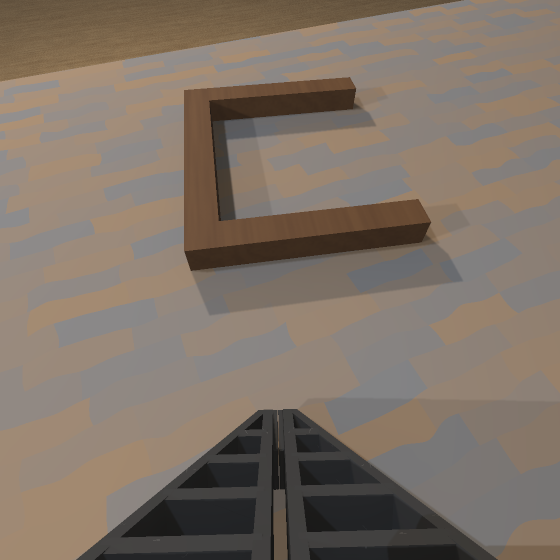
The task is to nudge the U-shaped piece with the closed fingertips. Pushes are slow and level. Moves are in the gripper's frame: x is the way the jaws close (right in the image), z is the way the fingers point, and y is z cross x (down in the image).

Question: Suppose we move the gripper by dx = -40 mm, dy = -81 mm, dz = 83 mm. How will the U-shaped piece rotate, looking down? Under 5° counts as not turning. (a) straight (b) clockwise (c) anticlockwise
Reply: b

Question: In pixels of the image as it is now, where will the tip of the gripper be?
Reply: (195, 189)

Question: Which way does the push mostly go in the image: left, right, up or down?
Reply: up

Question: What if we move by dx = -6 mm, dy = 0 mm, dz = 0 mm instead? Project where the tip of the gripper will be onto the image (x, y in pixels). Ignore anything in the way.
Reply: (258, 427)

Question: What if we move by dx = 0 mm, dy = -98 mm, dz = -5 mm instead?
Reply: (271, 92)
